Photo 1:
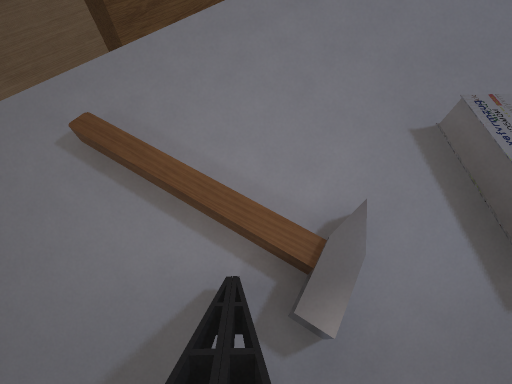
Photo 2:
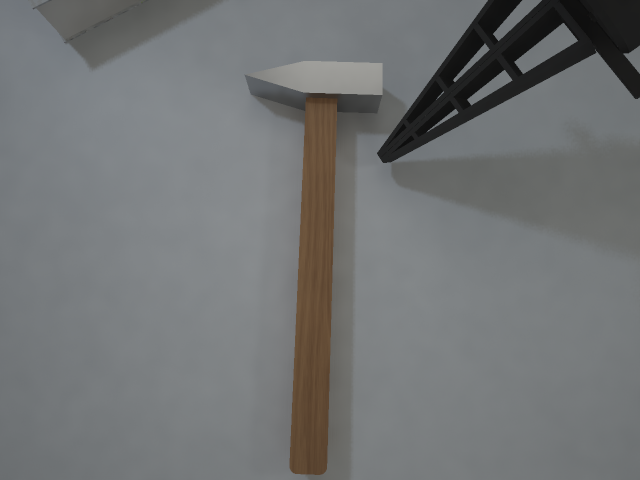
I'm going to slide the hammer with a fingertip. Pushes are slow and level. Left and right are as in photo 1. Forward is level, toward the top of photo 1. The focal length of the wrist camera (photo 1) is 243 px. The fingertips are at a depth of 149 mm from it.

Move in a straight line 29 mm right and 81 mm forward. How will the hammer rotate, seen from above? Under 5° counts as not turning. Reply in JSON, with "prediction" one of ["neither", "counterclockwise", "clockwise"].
{"prediction": "clockwise"}
